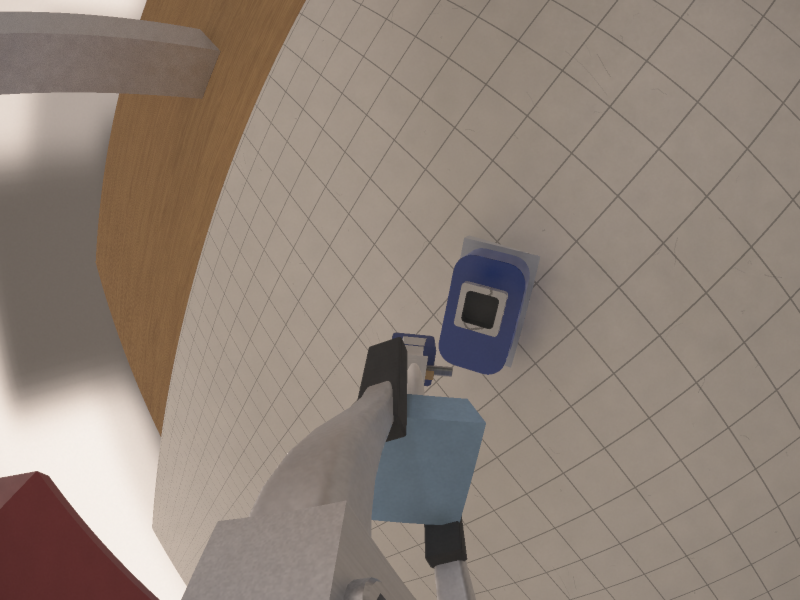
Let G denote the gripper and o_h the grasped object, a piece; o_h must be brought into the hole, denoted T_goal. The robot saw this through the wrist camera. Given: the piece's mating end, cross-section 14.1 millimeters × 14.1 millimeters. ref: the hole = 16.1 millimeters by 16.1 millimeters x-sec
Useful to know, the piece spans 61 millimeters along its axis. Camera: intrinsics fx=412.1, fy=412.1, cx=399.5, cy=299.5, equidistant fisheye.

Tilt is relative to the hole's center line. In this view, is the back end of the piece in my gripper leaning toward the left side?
No
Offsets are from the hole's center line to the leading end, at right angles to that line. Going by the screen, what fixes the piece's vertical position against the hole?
Bring it lower
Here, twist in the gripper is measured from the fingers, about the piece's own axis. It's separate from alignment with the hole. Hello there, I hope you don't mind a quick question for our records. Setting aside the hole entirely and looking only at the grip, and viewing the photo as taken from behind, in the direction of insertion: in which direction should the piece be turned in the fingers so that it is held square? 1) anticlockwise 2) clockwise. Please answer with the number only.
1
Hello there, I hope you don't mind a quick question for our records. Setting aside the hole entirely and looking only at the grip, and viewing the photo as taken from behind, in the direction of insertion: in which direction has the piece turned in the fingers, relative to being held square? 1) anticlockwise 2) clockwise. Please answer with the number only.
2
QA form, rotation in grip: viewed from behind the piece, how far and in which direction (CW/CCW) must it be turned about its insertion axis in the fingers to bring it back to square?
26° CCW
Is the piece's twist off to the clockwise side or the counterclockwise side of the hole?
counterclockwise
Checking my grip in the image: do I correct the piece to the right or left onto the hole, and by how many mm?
Right, 10 mm
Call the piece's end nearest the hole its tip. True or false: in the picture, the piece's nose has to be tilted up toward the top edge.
False
